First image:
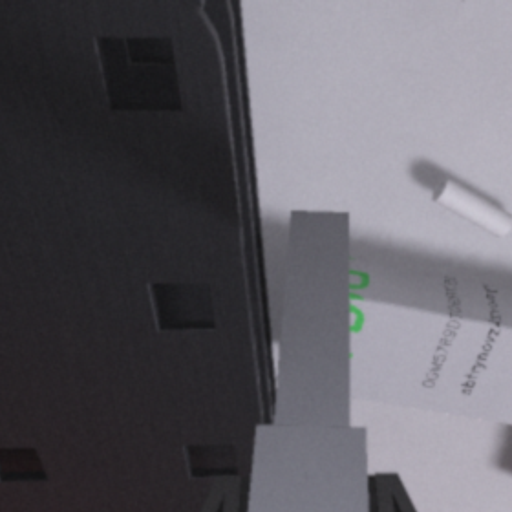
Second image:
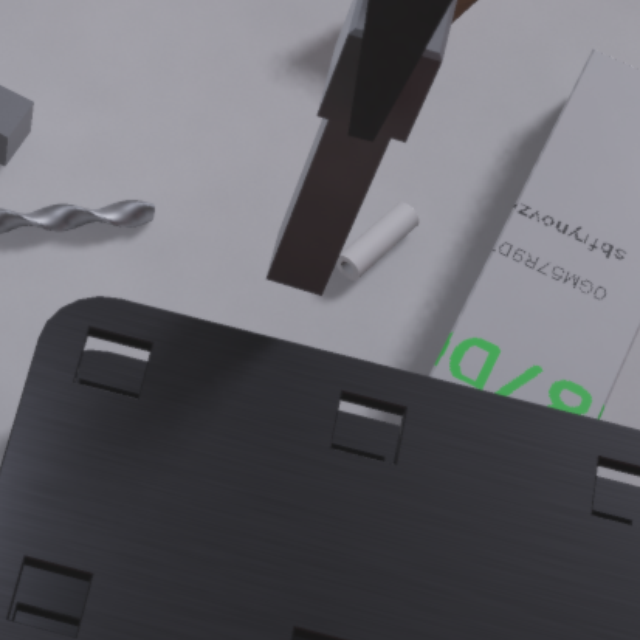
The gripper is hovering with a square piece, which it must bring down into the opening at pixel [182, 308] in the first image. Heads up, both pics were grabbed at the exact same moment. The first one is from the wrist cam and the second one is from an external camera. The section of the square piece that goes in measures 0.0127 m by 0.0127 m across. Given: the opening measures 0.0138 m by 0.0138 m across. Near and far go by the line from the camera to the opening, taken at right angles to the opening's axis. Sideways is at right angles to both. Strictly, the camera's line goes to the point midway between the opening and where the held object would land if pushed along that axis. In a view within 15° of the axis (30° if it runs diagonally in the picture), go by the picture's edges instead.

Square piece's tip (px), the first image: [320, 235]
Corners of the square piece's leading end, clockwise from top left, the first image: [290, 210], [349, 212], [347, 260], [292, 258]
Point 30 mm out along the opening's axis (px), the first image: [165, 391]
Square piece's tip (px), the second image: [299, 264]
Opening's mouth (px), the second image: [368, 427]
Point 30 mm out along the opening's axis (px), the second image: [398, 358]
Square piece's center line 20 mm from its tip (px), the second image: [319, 216]
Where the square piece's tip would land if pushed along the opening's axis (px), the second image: [297, 270]
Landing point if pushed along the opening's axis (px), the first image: [320, 229]
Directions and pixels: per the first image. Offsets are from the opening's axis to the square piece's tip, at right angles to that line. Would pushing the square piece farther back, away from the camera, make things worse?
No
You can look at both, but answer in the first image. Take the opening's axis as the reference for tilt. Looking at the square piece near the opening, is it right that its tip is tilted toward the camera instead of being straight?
Yes
